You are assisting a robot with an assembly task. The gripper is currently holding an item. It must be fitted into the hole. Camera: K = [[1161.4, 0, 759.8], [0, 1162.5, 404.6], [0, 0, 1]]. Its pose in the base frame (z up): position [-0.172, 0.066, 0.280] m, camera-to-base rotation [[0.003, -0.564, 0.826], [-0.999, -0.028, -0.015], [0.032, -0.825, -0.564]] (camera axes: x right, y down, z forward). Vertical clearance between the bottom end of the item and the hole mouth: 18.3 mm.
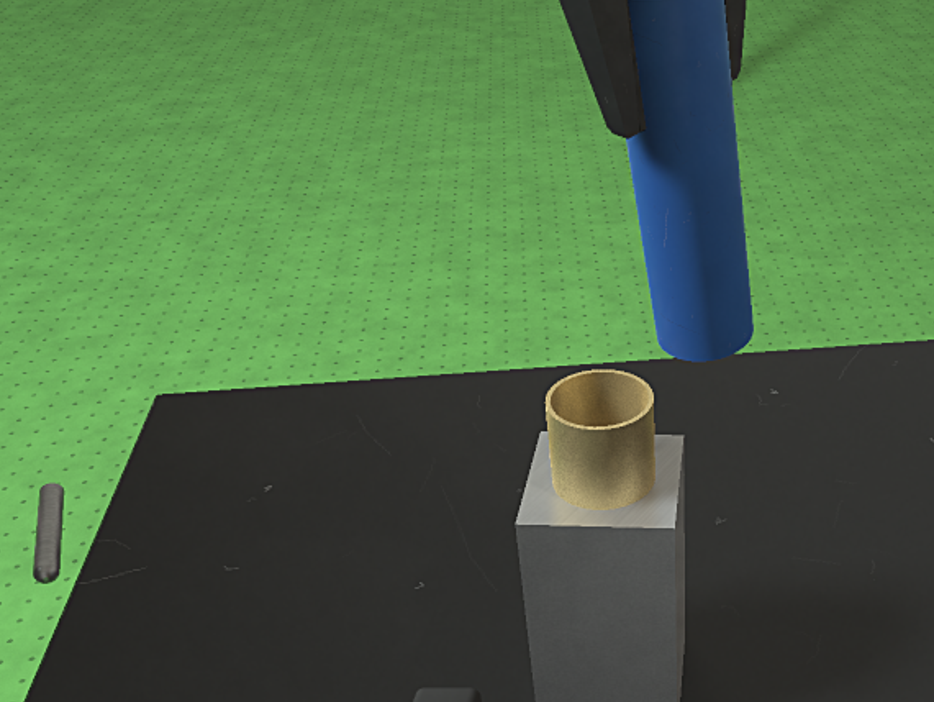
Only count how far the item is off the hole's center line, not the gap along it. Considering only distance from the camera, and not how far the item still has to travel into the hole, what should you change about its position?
Move it closer to the camera
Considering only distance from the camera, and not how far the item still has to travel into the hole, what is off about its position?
It is too far from the camera
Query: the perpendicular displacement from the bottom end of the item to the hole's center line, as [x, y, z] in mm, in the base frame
[-5.0, 27.5, 0.0]
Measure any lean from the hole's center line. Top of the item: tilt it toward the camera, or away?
Away
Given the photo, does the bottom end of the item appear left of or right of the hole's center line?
Right
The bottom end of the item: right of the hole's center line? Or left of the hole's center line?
Right
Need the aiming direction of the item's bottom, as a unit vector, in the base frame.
[0.09, -0.10, -0.99]
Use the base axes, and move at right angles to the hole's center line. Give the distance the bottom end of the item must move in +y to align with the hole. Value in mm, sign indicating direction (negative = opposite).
27.5
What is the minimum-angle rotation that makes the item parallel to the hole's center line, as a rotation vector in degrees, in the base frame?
[6, 5, 0]
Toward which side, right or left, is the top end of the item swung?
left
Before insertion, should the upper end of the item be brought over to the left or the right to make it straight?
right
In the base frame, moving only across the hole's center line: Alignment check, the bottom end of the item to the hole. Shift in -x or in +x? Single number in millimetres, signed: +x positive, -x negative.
-5.0
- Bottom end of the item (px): (705, 331)
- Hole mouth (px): (599, 398)
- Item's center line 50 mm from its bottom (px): (683, 156)
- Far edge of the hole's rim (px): (600, 372)
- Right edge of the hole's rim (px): (648, 397)
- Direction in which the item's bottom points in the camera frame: [0.07, 0.77, 0.64]
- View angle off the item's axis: 54°
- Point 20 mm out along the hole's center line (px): (596, 333)
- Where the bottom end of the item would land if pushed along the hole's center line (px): (705, 390)
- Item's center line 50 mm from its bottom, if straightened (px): (706, 147)
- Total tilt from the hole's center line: 8°
